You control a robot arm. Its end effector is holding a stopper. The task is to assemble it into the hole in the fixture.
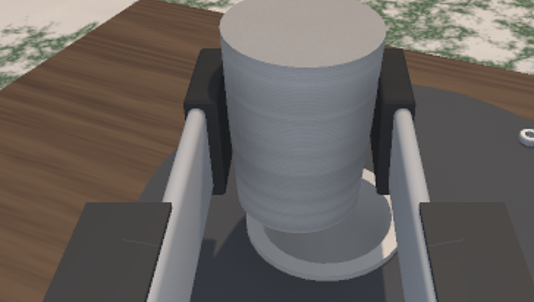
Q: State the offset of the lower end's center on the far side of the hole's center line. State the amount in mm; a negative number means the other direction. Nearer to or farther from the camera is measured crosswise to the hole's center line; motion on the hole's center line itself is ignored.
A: -1.2
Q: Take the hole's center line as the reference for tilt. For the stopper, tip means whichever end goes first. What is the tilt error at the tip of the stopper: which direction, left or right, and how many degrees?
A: Left, 2°
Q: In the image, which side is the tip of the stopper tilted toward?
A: Left
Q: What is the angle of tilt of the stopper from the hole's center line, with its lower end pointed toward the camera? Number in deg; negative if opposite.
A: 0
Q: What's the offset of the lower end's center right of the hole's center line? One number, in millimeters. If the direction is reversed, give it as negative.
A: -6.7
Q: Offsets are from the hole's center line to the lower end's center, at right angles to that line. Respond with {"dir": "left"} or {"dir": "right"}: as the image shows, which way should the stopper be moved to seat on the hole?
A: {"dir": "right"}
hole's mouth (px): (326, 212)
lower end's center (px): (298, 188)
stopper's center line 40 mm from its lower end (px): (302, 42)
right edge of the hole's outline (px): (391, 212)
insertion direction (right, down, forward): [0.00, 0.85, 0.52]
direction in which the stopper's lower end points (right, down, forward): [-0.04, 0.85, 0.52]
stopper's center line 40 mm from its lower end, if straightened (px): (295, 42)
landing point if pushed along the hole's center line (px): (298, 216)
